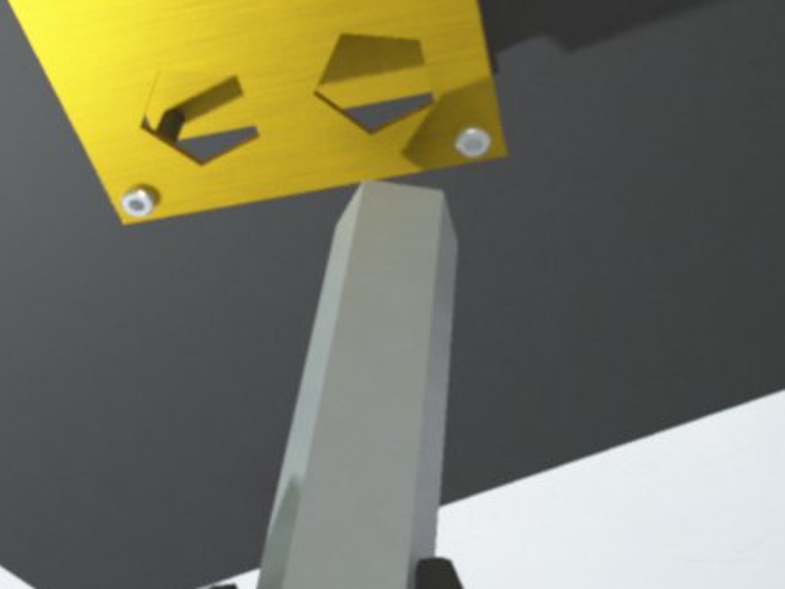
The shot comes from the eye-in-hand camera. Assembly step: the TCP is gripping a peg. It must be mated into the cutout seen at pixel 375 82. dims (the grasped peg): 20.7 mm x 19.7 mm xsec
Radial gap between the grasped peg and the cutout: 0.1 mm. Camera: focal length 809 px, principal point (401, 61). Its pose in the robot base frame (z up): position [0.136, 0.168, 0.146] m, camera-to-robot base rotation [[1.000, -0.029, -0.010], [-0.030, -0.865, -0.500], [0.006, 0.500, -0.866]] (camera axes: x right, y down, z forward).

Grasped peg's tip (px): (399, 215)
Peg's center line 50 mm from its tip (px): (352, 534)
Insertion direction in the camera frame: [-0.01, -0.50, 0.87]
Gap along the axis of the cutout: 12.6 mm
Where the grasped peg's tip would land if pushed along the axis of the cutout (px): (399, 169)
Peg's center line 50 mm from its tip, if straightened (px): (401, 506)

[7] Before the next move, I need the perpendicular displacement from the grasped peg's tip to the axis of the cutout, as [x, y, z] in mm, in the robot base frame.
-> [-3.4, 18.7, 0.0]

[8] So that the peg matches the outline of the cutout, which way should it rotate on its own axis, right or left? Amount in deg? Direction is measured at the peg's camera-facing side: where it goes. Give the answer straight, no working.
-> 0°

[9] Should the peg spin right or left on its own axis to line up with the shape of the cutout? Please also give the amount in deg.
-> 0°

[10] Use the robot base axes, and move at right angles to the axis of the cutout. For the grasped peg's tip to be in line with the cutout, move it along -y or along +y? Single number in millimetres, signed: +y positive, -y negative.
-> +18.7

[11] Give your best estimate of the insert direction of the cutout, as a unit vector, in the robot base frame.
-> [0.00, 0.00, -1.00]

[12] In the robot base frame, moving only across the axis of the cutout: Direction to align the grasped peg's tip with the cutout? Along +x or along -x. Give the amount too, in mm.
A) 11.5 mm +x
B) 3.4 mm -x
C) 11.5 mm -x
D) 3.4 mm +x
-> B

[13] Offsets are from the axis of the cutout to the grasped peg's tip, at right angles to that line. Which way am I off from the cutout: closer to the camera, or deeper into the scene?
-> Deeper into the scene.

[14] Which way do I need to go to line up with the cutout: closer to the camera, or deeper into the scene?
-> Closer to the camera.

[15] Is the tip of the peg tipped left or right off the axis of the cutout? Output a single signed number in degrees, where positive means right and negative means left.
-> +6

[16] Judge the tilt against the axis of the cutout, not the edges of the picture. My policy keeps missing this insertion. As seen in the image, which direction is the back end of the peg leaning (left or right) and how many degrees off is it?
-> Left, 6 degrees

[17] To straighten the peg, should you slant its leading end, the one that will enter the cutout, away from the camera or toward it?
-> away

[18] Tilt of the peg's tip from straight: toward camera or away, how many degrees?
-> Toward, 8°
